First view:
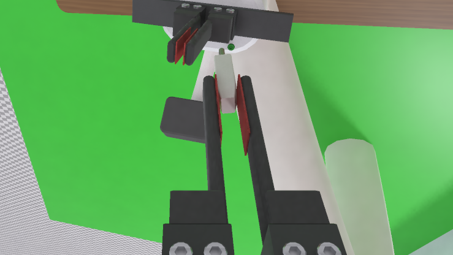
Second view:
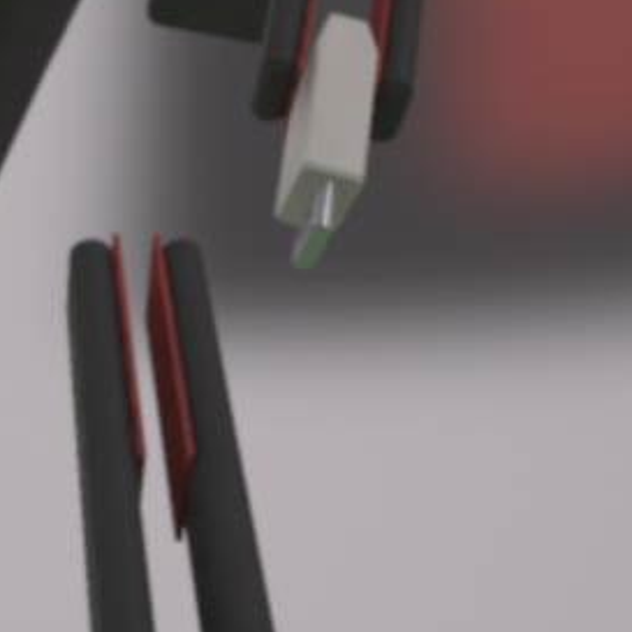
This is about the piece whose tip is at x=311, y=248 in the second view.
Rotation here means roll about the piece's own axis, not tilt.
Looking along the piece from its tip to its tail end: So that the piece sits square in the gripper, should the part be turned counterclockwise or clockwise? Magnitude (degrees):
7 degrees counterclockwise

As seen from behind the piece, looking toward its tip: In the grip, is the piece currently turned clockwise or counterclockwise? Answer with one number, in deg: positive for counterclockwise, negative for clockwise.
7

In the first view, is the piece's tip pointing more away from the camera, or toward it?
Away
